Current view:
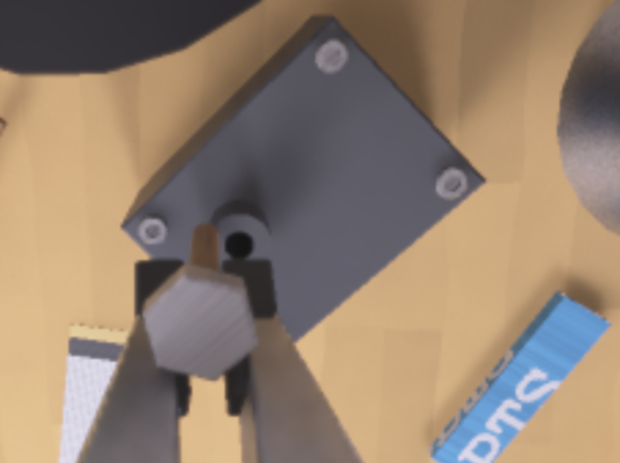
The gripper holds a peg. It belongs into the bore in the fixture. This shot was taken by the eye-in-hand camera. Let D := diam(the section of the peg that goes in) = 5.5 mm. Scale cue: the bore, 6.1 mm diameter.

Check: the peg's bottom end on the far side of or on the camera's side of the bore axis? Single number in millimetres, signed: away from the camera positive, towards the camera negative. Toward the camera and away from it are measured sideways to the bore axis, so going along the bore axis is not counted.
-1.9
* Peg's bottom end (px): (205, 235)
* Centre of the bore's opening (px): (239, 245)
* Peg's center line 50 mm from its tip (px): (200, 328)
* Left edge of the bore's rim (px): (224, 245)
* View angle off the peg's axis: 15 degrees
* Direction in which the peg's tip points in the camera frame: [0.09, -0.31, 0.94]
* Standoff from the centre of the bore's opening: 0.5 mm
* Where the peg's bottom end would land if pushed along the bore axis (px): (205, 235)
